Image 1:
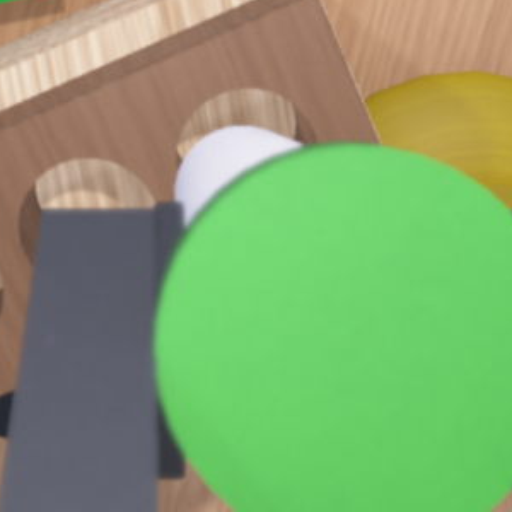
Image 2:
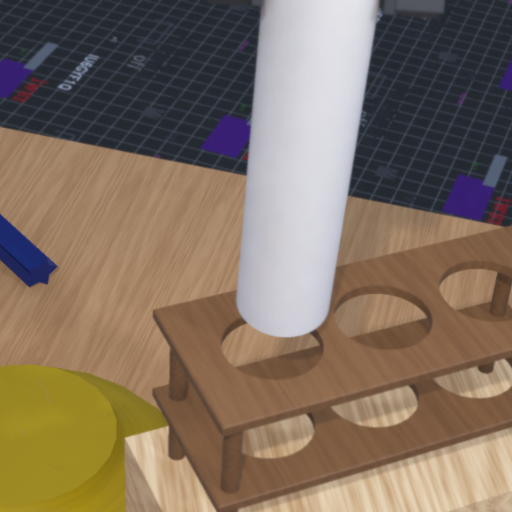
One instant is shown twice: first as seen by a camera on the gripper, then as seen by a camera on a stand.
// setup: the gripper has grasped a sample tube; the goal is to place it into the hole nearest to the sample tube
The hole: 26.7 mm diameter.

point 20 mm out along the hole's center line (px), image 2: (277, 285)
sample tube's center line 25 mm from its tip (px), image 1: (253, 208)
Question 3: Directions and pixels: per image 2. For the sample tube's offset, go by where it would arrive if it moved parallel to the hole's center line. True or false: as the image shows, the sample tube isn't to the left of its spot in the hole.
True
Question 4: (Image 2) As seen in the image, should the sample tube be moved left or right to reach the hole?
Left
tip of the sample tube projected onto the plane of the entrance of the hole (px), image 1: (236, 177)
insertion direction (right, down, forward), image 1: [0.01, -0.16, 0.99]
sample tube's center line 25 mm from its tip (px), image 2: (290, 236)
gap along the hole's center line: 11.0 mm
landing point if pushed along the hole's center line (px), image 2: (279, 335)
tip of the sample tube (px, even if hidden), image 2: (282, 303)
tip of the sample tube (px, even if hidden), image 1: (241, 192)
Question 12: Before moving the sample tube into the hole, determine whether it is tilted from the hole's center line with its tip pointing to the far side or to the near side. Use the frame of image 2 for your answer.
far side
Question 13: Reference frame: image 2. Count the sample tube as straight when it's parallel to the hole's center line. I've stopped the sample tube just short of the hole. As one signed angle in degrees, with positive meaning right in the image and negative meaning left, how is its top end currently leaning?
2°
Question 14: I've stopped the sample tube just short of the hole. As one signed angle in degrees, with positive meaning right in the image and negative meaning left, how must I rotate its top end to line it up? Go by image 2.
-2°
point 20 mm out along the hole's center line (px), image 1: (258, 185)
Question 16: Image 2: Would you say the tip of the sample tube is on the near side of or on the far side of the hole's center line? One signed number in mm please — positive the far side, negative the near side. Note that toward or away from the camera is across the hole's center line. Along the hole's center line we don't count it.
3.8
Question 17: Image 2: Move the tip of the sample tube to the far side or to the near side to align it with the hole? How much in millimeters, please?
3.8 mm to the near side
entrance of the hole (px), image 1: (247, 158)
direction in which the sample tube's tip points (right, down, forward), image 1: [0.03, 0.01, 1.00]
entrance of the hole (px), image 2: (272, 344)
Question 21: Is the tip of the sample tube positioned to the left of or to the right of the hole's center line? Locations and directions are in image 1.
left
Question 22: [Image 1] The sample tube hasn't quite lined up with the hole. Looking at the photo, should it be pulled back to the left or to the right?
It should be pulled back to the right.
